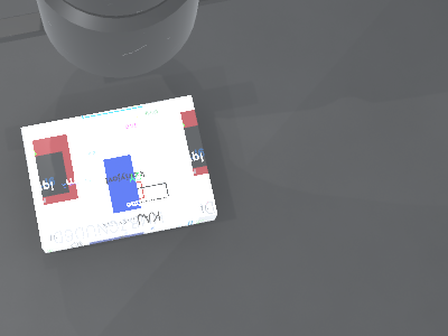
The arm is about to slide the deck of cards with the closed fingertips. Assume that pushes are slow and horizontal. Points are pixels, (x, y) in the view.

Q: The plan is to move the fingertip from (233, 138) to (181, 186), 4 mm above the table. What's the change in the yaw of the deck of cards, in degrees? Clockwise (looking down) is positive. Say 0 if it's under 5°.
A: 13
